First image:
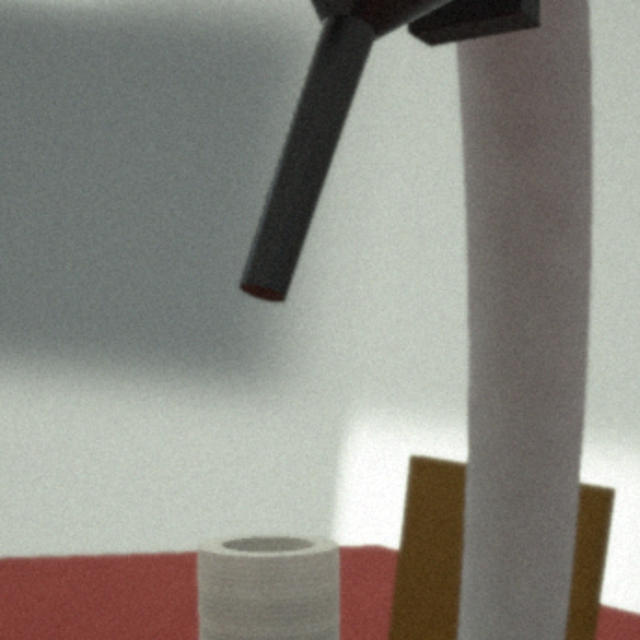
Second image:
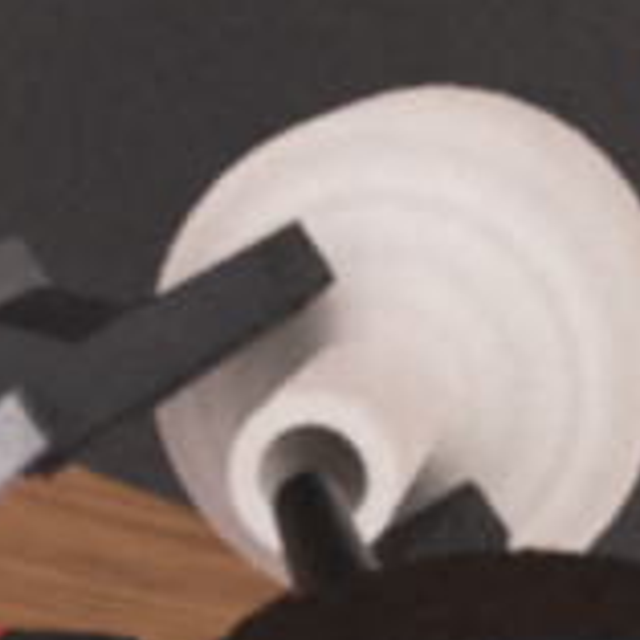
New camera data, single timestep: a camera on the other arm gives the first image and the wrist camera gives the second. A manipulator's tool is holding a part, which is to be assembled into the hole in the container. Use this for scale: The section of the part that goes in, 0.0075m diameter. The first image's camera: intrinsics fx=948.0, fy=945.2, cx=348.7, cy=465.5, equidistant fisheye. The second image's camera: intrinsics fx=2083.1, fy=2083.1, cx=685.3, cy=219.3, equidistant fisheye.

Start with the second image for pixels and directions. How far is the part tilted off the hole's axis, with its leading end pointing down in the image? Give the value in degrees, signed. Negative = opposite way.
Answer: -6
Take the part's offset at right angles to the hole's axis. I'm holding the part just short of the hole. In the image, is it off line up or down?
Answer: up
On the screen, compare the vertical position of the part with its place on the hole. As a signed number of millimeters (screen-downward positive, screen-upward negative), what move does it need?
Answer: +5.3 mm
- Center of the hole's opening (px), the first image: (268,544)
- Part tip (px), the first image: (262,293)
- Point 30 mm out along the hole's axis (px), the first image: (267,284)
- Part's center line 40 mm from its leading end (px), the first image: (348,30)
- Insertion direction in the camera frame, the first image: [0.00, 1.00, 0.08]
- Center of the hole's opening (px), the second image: (312,478)
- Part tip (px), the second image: (307,506)
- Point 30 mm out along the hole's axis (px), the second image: (242,567)
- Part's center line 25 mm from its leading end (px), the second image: (354,631)
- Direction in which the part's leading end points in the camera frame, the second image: [-0.30, -0.22, 0.93]
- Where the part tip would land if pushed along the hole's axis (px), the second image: (369,425)
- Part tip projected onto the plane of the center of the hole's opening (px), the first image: (263,534)
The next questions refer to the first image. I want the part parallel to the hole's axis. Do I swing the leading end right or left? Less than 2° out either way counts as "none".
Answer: Right
